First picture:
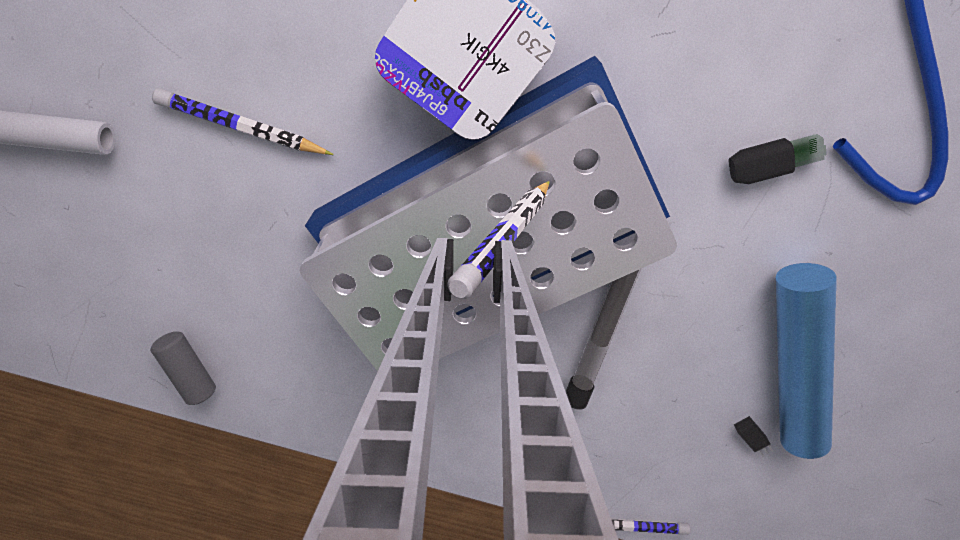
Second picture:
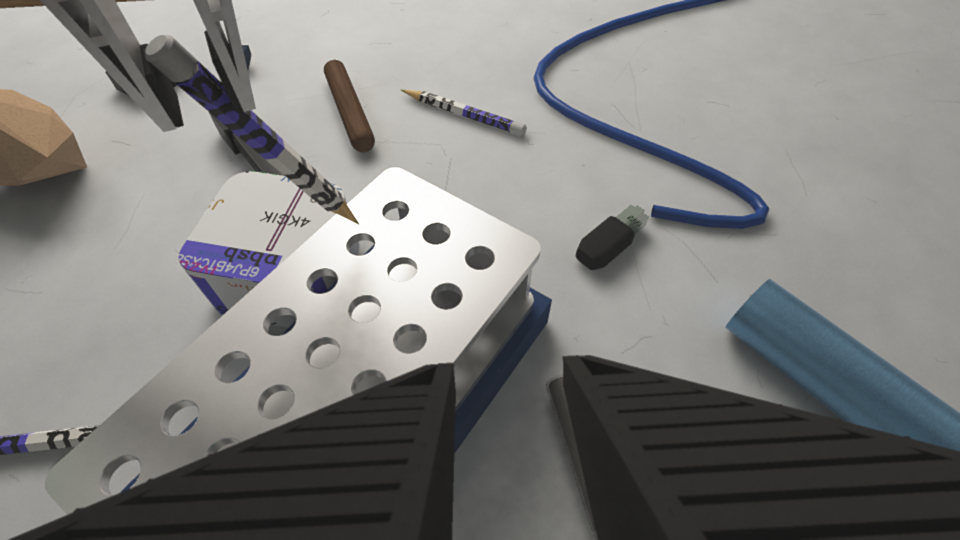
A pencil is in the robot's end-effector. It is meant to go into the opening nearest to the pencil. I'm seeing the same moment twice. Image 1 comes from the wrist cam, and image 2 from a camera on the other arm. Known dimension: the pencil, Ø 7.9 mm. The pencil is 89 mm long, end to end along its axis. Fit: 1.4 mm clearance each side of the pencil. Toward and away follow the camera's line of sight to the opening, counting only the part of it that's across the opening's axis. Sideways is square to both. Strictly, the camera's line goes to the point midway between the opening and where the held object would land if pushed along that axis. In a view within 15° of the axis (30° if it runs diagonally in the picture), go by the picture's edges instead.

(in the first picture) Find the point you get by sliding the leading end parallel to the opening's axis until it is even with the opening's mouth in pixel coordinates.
[547, 176]
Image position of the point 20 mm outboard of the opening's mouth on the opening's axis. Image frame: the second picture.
[349, 208]
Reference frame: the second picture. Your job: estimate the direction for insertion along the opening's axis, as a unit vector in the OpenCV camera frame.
[0.01, 0.59, 0.81]
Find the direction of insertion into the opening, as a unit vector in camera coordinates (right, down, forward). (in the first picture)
[0.02, -0.48, 0.88]
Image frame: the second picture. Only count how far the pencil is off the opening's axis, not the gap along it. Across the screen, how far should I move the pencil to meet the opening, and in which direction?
1.5 mm to the left
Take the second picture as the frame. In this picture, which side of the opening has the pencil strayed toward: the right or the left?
It has strayed toward the right.
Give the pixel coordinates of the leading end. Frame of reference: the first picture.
[548, 182]
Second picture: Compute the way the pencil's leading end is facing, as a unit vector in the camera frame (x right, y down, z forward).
[0.33, 0.41, 0.85]
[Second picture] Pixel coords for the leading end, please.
[359, 224]
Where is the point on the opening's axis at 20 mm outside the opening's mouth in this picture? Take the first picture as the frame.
[546, 202]
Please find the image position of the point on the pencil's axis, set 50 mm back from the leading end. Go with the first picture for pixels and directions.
[505, 233]
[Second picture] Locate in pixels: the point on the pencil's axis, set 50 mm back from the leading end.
[268, 144]
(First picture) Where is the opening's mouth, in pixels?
[542, 183]
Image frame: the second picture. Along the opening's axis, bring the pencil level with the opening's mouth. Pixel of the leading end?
[362, 236]
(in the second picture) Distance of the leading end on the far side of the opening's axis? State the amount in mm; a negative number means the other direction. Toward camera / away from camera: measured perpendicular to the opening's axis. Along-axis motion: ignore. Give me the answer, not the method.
3.6
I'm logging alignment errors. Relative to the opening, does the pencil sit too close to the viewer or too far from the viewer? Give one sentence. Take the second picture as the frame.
It sits too far from the viewer.
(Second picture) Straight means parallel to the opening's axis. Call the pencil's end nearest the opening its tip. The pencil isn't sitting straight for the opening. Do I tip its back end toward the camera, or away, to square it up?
Away
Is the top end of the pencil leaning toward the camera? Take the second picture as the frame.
Yes
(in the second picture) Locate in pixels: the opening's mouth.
[360, 244]
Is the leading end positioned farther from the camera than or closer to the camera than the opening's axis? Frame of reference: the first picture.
Closer
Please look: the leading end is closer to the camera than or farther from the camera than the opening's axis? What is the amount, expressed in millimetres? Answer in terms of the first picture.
Closer, 2.8 mm
